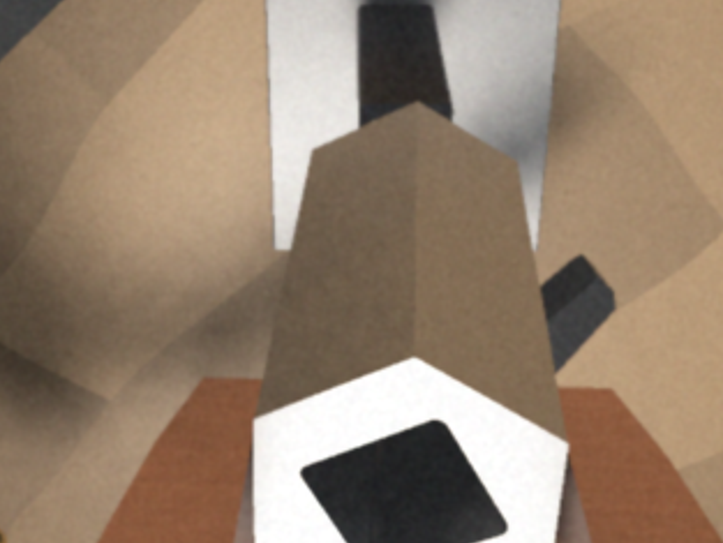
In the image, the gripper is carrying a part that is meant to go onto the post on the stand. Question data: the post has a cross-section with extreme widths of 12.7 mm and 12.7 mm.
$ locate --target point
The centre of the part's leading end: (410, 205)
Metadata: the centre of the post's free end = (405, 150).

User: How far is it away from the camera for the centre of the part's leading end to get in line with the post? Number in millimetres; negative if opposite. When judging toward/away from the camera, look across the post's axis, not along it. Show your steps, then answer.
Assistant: Leading end at (410, 205), post at (405, 150)
Gap along the axis ≈ 16.8 mm
Pushed straight on, it lands at (404, 138)
Its miss has a component of 12.3 px closer to the camera
Scale that way ≈ 6.48 px/mm
Offset = 12.3 / 6.48 = 1.9 mm
Final answer: 1.9
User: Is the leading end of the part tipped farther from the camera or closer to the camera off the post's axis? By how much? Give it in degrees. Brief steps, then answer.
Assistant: If it were straight, the part would be seen about 32° from end-on
It's seen about 30° from end-on
Its tail end leans 32 - 30 = 2° closer to the camera, so its leading end points farther from the camera
Final answer: Farther, 2°
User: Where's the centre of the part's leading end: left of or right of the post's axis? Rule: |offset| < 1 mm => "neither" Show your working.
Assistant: Leading end at (410, 205), post at (405, 150)
Gap along the axis ≈ 16.8 mm
Pushed straight on, it lands at (404, 138)
Its miss has a component of 0.7 px left
Scale that way ≈ 7.42 px/mm
Offset = 0.7 / 7.42 = 0.1 mm
Final answer: neither
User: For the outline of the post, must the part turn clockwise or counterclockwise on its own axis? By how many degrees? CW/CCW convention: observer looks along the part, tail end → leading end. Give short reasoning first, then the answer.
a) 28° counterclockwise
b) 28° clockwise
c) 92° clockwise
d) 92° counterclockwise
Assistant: Across its leading end, its midline runs from (315, 246) to (510, 163)
Matched to the post, that would run from (302, 201) to (520, 209)
So it's rolled about 28° counterclockwise
Final answer: b
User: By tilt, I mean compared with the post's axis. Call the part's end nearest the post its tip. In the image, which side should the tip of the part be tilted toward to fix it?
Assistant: Left
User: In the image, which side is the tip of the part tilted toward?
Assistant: Right
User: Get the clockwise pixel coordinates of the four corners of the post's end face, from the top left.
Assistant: (367, 116), (446, 116), (443, 184), (366, 184)
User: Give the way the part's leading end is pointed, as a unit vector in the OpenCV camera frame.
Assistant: [0.08, -0.40, 0.91]
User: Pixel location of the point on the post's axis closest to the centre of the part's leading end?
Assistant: (412, 218)
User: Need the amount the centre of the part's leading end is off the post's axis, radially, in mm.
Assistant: 1.9 mm
